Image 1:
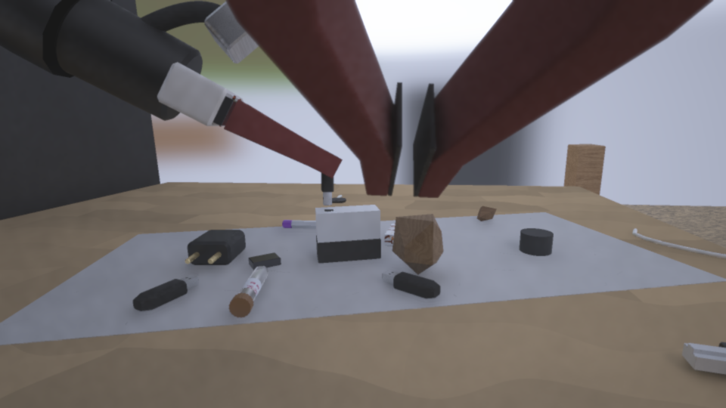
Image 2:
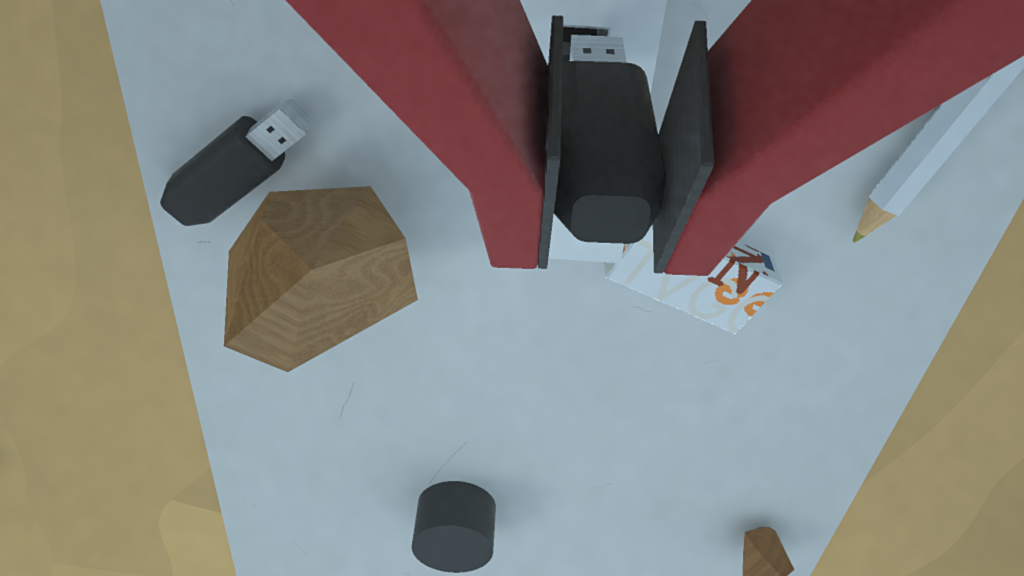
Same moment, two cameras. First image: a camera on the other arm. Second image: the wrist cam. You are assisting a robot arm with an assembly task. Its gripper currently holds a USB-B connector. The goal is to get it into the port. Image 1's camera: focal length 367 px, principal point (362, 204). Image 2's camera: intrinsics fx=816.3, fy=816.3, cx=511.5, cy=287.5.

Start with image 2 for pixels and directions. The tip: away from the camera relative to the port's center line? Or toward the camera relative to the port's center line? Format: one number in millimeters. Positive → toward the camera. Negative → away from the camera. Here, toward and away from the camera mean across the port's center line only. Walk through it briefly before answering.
Image 2: tip at (594, 57), port at (578, 51)
Image 1: tip at (327, 204), port at (329, 210)
Let g be the gap along the axis, d the offset away from image 2's camera, and s the offset to the right in image 2
s ≈ 2.5 mm
In image 2 it looks 1.1 mm out along the axis: 0.39 g + 0.92 d - 0.02 s = 1.1
In image 1 it looks 5.3 mm out along the axis: 0.97 g + 0.06 d + 0.22 s = 5.3
Solving: g = 4.9 mm, d = -0.8 mm
Answer: 0.8

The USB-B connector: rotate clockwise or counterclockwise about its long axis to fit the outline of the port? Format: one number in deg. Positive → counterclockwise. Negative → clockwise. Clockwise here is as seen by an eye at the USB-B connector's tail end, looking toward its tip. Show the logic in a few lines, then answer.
Across its tip, its midline runs from (569, 56) to (619, 58)
Matched to the port, that would run from (570, 55) to (619, 58)
So it's rolled about 2° counterclockwise
Answer: -2

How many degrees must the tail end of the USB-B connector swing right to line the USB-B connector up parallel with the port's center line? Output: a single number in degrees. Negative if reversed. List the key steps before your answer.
Tip at (594, 57)
30 mm back along its center line: (604, 157)
If it were straight, that would be at (605, 150)
The difference has a component of 1.4 px left
At about 7.63 px/mm, that's 1.4 / 7.63 = 0.2 mm
Its tail end leans asin(0.2 / 30) = 0° that way
Answer: 0

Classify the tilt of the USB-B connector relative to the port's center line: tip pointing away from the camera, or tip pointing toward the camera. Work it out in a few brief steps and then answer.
Tip at (594, 57)
30 mm back along its center line: (604, 157)
If it were straight, that would be at (605, 150)
The difference has a component of 7.1 px away from the camera
At about 6.64 px/mm, that's 7.1 / 6.64 = 1.1 mm
Its tail end leans asin(1.1 / 30) = 2° that way, so its tip points toward the camera
Answer: toward
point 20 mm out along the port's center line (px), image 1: (328, 187)
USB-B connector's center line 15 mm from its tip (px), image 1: (327, 187)
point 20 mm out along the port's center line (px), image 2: (582, 106)
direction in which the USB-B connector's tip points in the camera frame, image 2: [0.03, -0.66, 0.75]
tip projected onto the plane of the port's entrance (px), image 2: (593, 44)
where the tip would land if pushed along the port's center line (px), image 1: (327, 209)

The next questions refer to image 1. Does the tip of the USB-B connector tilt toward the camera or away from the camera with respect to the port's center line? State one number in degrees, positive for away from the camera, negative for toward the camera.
0
